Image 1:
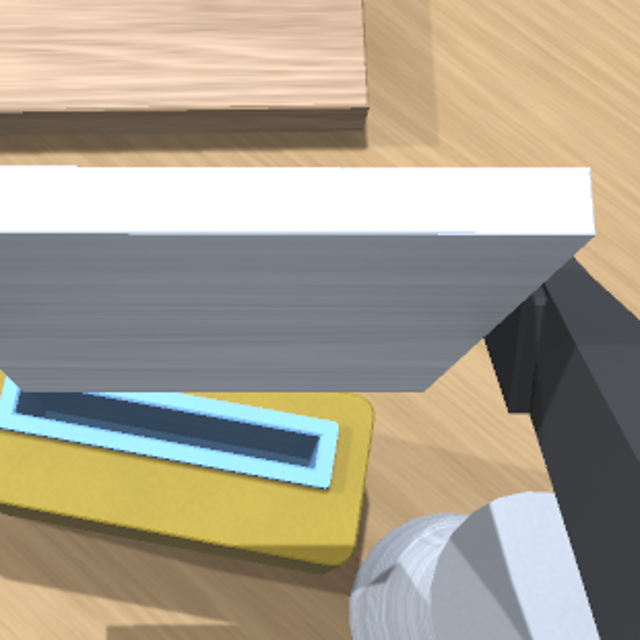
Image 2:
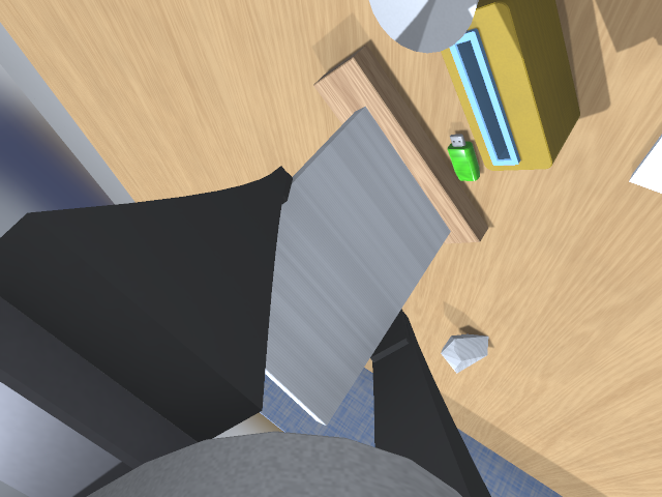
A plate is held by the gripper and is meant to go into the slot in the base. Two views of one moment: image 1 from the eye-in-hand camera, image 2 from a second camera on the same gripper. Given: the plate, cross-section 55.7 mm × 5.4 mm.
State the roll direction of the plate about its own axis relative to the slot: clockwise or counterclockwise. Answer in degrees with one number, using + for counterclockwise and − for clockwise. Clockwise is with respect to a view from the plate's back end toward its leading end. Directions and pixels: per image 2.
+10
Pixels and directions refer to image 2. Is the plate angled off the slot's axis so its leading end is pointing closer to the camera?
No
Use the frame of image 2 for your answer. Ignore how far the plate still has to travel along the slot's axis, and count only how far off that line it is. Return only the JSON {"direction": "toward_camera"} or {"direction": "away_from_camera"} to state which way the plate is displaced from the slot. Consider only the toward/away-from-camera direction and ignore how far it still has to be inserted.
{"direction": "toward_camera"}
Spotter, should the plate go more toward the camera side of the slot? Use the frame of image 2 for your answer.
No
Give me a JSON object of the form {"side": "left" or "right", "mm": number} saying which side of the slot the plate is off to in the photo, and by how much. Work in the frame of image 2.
{"side": "left", "mm": 8.3}
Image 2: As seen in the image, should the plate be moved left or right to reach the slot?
Right
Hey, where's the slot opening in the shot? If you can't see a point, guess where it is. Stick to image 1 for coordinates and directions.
(166, 424)
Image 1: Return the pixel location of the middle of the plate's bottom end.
(223, 373)
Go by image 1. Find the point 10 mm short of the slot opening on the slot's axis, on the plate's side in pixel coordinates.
(164, 415)
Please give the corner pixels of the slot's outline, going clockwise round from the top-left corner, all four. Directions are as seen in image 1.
(22, 381), (320, 436), (315, 468), (14, 412)
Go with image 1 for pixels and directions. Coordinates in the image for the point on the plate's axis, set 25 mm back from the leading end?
(225, 339)
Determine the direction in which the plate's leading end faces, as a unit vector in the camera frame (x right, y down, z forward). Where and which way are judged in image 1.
[-0.01, 0.28, 0.96]
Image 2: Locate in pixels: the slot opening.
(485, 106)
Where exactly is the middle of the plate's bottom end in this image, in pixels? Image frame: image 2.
(405, 174)
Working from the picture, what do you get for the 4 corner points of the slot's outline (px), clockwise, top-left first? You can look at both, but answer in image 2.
(456, 44), (469, 40), (510, 159), (497, 160)
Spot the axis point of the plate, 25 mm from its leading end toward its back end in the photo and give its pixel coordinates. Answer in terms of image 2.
(368, 222)
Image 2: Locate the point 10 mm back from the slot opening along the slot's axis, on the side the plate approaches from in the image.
(474, 120)
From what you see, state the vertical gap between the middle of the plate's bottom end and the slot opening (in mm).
57.7
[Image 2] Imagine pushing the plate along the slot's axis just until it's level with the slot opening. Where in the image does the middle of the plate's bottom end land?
(477, 83)
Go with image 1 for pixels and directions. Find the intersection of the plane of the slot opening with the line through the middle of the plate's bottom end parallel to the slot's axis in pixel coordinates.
(224, 435)
